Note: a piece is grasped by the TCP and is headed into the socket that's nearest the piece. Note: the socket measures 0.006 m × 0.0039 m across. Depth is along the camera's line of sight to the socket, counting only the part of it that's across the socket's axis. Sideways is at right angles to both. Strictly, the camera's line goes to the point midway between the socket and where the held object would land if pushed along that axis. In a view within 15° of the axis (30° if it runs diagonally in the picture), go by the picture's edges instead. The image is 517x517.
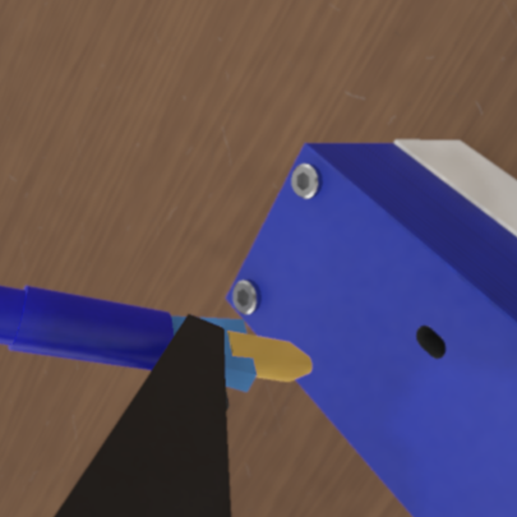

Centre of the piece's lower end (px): (308, 364)
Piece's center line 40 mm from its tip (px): (16, 316)
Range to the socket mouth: 12.7 cm
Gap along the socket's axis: 28.5 mm
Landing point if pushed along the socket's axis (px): (409, 322)
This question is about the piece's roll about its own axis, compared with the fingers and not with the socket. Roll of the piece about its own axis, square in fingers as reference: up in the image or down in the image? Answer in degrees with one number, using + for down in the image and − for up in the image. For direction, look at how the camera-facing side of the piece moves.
-0.5
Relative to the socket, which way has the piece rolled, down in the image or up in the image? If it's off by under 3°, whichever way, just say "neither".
neither
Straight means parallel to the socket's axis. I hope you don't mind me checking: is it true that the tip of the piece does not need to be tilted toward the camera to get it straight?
Yes
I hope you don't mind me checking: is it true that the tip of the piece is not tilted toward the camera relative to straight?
No
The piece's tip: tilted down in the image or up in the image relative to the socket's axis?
Down
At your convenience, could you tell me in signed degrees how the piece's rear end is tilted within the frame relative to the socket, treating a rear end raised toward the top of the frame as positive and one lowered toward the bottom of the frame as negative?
+26.1°
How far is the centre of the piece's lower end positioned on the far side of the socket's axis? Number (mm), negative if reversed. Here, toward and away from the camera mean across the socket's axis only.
2.4
